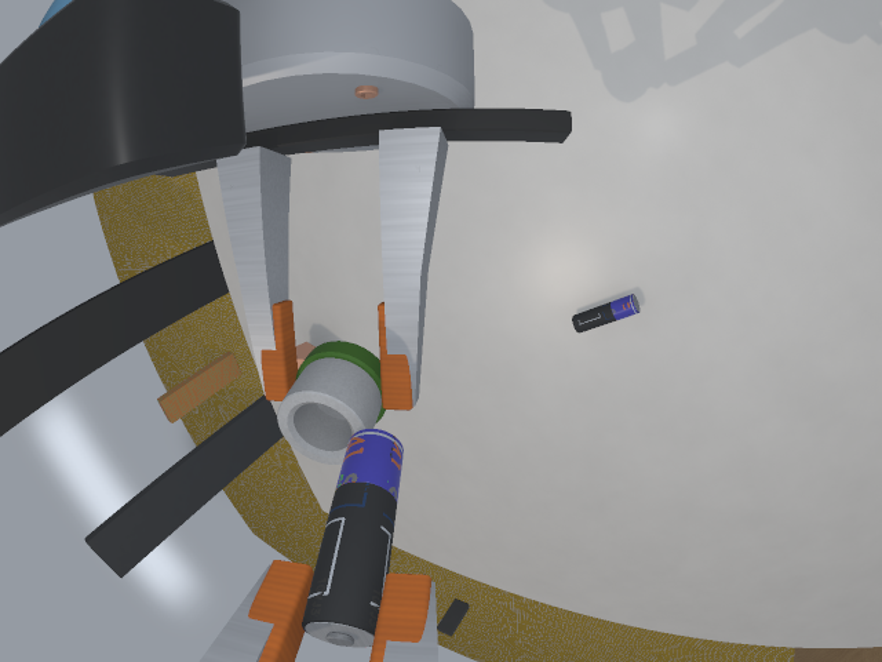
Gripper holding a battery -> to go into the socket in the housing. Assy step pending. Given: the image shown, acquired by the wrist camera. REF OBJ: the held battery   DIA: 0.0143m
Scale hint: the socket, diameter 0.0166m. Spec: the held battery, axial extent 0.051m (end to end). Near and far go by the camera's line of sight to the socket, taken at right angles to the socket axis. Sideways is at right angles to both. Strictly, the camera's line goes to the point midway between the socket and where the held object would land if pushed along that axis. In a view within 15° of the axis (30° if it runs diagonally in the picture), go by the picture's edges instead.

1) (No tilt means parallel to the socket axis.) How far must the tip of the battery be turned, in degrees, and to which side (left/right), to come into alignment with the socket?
5 degrees, right
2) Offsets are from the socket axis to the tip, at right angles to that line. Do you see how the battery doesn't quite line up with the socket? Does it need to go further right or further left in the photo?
It needs to go further left.
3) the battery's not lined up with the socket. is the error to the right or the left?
to the right
